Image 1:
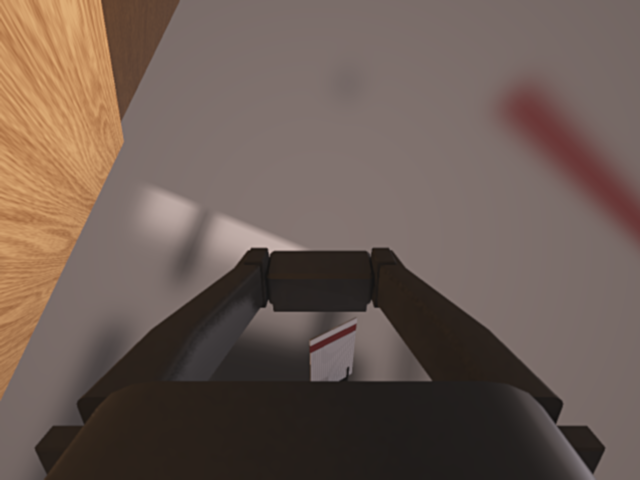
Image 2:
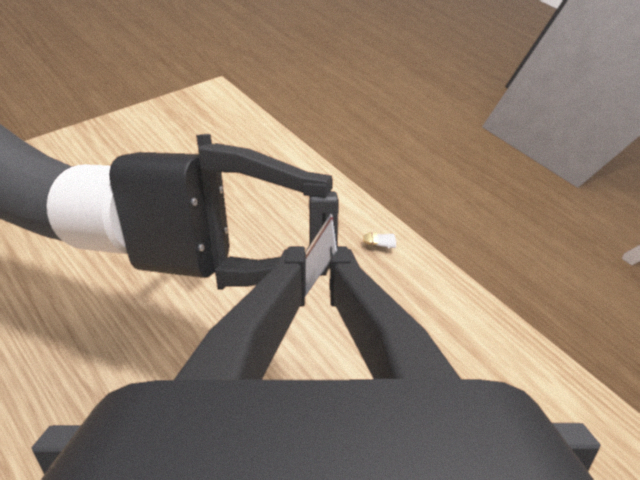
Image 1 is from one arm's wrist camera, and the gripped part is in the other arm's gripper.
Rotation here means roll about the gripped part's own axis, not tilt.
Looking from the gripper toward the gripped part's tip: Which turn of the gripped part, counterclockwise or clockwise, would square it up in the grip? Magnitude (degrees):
Counterclockwise, 30.9 degrees
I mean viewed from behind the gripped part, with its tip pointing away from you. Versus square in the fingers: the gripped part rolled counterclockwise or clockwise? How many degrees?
Clockwise, 30.9 degrees
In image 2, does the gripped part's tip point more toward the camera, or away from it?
Away
